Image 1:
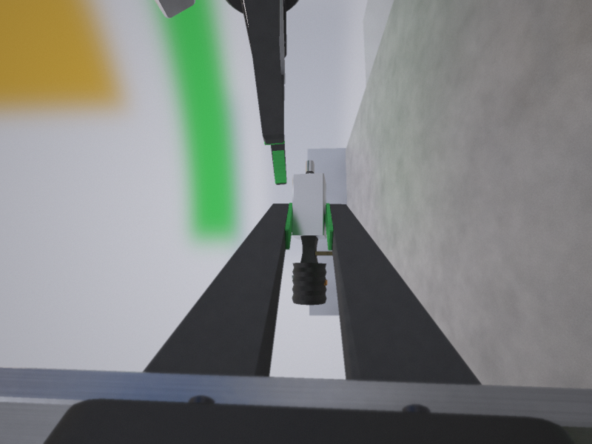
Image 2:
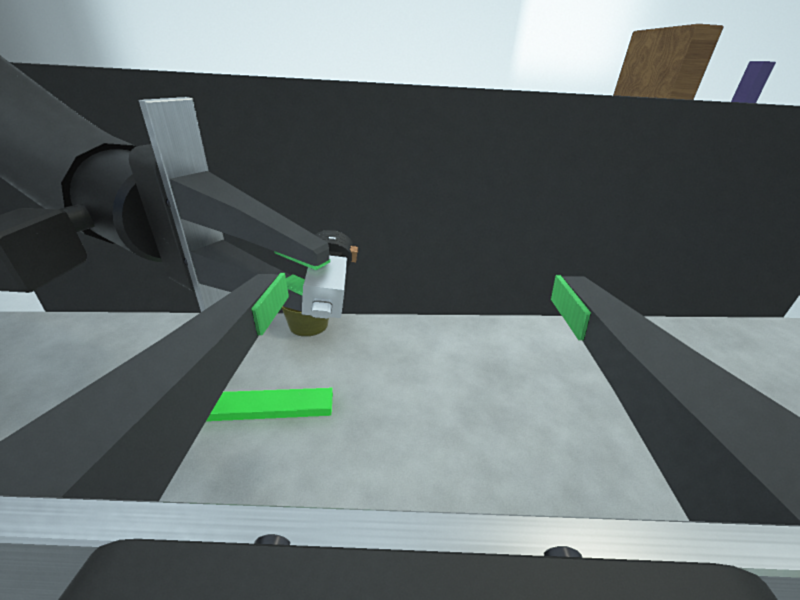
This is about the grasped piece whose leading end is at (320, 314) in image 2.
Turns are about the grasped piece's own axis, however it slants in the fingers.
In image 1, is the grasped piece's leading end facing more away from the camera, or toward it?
Away
